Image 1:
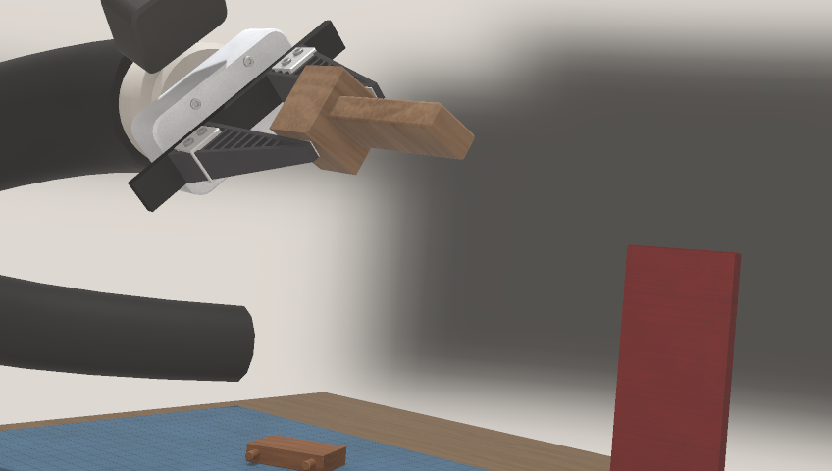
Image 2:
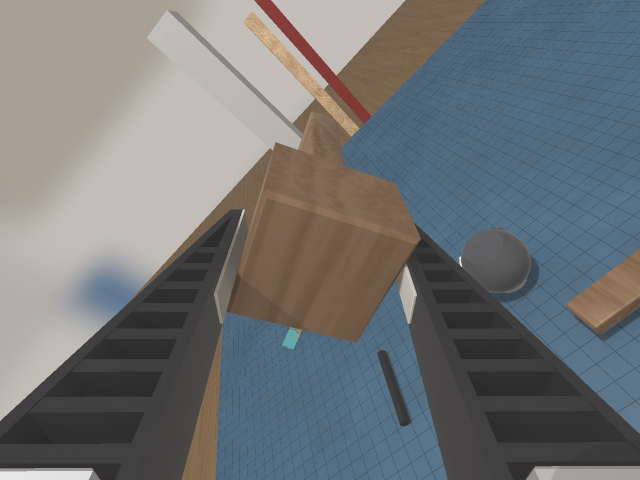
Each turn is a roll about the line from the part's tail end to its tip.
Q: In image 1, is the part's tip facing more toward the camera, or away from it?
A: Toward
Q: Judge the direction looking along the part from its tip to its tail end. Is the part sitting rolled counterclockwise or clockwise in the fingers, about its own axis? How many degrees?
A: Counterclockwise, 19.6°
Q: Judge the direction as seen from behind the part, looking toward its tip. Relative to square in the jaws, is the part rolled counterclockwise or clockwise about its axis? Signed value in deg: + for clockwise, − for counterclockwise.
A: 19.6
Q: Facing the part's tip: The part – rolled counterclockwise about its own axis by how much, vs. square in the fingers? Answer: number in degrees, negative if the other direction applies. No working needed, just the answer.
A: 19.6
